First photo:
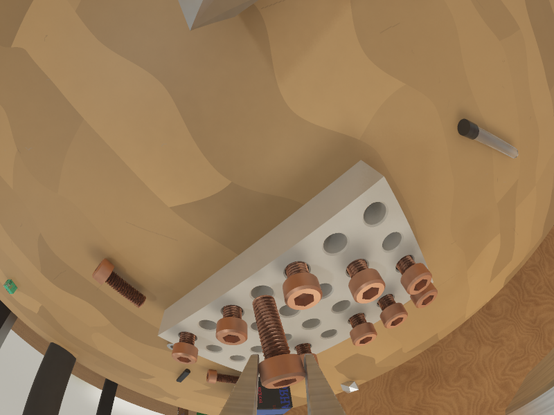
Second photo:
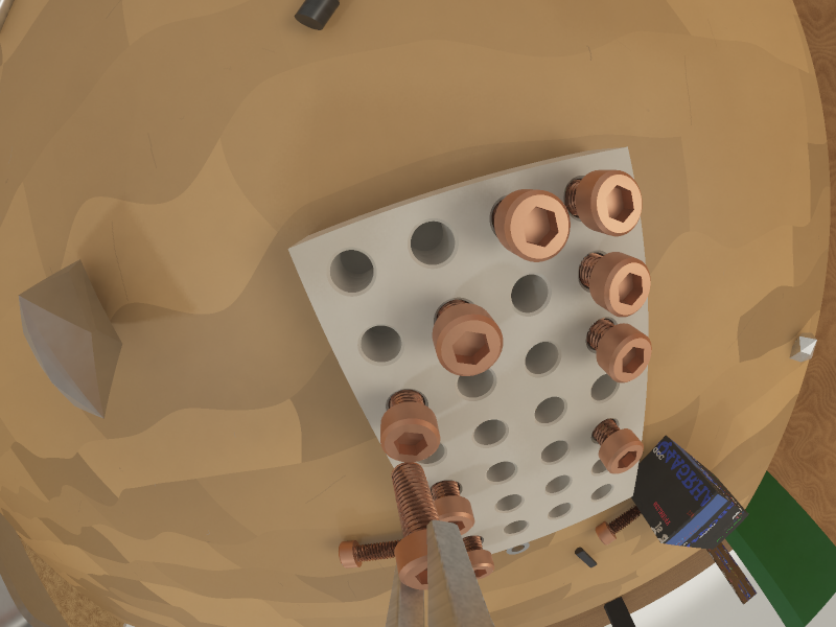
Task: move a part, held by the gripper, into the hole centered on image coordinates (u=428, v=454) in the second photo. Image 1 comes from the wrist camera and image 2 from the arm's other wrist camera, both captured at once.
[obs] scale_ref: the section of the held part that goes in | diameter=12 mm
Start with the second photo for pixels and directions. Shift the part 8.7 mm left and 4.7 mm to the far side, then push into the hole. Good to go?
No. That move goes the wrong way. Swing the part's back end 6.4 deg left and 5.0 deg to the far side, pivoting on its leading end. Shift the part 8.7 mm right and 4.7 mm to the far side. Then slide it straight in.
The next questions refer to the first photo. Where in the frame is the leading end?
[263, 301]
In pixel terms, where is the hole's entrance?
[262, 294]
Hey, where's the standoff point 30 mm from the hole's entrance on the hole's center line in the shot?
[265, 338]
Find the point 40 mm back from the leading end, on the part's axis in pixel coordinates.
[282, 373]
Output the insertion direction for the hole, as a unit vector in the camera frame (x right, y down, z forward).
[-0.10, -0.47, 0.88]
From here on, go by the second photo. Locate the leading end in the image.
[407, 473]
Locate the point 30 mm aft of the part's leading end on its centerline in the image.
[424, 536]
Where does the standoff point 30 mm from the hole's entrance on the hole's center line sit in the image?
[437, 513]
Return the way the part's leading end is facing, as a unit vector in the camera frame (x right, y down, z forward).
[-0.18, -0.26, 0.95]
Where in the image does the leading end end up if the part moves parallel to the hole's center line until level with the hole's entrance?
[405, 448]
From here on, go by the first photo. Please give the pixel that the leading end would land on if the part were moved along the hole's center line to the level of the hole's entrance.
[262, 282]
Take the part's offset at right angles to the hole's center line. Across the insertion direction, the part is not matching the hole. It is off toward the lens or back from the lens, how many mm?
Toward the lens, 9.9 mm.
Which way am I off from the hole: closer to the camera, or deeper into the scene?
Closer to the camera.
